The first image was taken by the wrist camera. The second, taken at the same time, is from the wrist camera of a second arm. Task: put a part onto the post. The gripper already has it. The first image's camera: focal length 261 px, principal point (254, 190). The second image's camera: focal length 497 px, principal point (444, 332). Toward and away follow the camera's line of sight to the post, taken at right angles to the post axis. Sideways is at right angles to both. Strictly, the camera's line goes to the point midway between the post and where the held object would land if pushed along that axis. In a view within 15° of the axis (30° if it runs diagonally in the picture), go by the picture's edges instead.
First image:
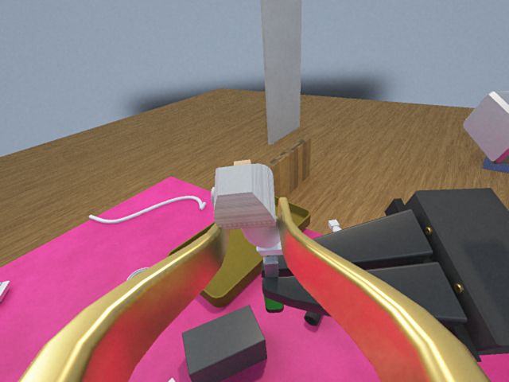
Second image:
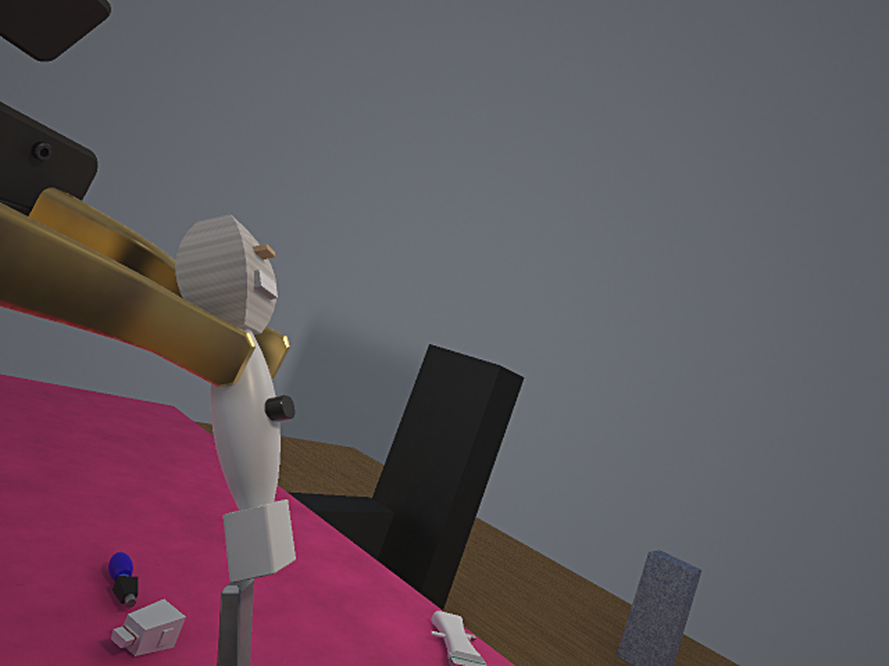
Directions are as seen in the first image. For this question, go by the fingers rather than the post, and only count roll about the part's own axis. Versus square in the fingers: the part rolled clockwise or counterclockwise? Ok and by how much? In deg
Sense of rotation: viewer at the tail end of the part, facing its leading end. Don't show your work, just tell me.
1 deg counterclockwise
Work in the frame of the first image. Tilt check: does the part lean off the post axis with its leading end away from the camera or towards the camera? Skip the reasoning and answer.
away
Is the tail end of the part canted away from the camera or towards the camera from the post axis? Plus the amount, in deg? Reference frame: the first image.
12 deg towards
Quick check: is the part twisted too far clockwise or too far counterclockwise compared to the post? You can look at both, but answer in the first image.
clockwise
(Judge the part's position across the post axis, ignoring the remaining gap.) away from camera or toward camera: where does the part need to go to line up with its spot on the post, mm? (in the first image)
toward camera, 6 mm
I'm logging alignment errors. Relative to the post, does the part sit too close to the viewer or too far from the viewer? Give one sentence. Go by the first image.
It sits too far from the viewer.
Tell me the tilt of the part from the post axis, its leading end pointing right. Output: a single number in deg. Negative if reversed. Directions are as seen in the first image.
6
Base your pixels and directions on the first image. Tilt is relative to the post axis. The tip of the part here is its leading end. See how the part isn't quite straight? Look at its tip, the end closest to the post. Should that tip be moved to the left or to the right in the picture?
Left
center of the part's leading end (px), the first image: (272, 246)
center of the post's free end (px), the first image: (270, 259)
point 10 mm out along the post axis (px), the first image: (269, 251)
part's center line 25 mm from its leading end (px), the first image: (265, 234)
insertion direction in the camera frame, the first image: [0.08, 0.61, 0.79]
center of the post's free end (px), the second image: (238, 580)
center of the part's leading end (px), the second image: (264, 571)
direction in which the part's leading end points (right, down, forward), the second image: [0.21, 0.95, -0.23]
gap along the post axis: 2 mm
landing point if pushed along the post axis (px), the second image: (264, 583)
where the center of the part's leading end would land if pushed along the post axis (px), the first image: (272, 248)
